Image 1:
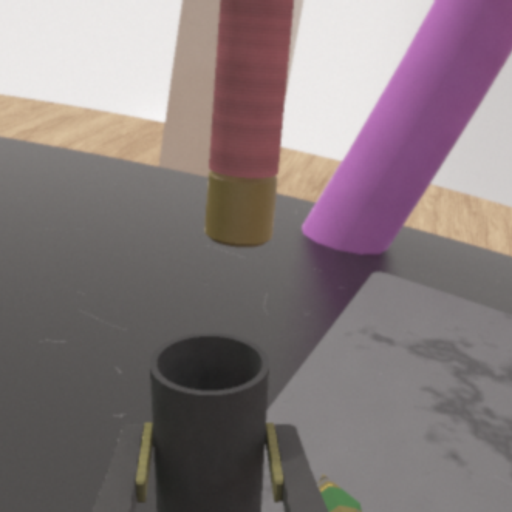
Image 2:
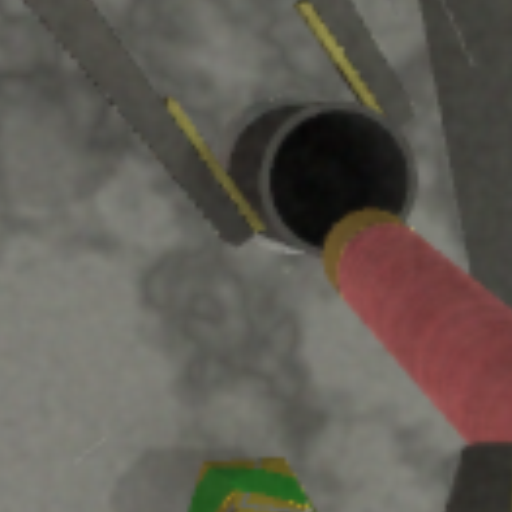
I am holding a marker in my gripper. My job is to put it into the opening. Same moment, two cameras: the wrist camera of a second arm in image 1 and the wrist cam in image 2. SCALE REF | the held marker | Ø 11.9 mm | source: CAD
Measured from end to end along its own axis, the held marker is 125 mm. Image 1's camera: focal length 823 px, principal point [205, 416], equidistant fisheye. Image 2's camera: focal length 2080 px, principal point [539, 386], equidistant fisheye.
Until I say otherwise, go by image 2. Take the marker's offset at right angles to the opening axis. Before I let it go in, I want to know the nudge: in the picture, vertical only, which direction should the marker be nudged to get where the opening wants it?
Up

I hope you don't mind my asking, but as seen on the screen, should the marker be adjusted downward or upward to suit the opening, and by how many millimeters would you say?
Upward, 8.9 mm

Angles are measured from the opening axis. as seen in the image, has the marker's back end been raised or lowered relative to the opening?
it's been lowered.

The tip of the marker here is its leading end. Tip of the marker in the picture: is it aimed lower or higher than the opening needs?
higher
